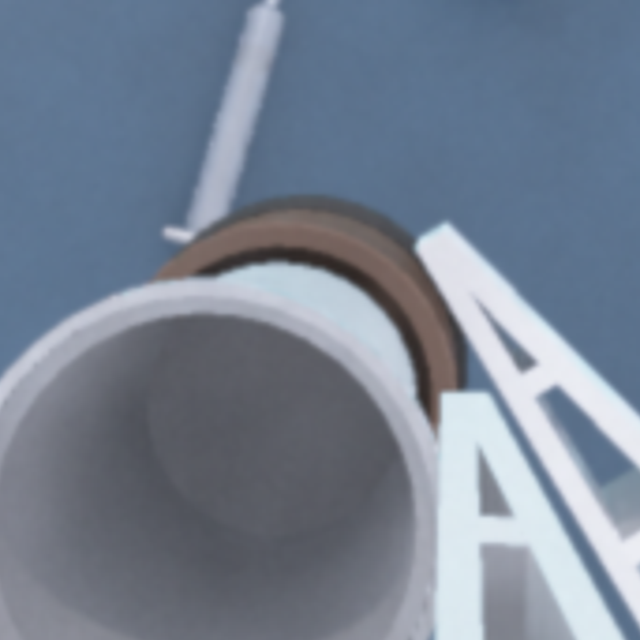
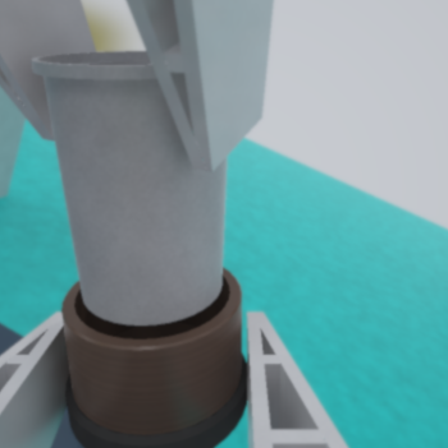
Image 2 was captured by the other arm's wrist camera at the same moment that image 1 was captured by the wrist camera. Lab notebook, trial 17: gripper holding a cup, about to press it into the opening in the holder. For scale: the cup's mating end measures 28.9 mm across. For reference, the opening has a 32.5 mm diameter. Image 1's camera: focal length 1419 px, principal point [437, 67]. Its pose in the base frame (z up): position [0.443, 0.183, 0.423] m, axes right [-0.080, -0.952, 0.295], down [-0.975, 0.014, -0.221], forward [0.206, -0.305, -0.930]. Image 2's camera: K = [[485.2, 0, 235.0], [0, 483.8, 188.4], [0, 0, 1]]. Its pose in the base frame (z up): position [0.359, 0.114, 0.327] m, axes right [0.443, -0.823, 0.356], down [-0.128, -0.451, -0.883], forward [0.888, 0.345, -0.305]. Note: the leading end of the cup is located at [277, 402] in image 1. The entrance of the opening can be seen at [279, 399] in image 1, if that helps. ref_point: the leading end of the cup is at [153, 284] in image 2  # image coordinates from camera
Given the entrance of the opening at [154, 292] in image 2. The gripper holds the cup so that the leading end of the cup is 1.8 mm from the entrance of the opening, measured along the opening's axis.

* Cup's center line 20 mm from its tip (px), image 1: [251, 447]
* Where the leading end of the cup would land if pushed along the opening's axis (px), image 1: [279, 399]
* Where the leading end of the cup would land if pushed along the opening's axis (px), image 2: [154, 292]
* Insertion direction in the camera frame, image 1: [0.01, 0.03, 1.00]
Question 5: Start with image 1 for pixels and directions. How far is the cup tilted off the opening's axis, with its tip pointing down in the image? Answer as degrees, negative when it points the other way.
0
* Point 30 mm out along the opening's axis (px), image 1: [237, 470]
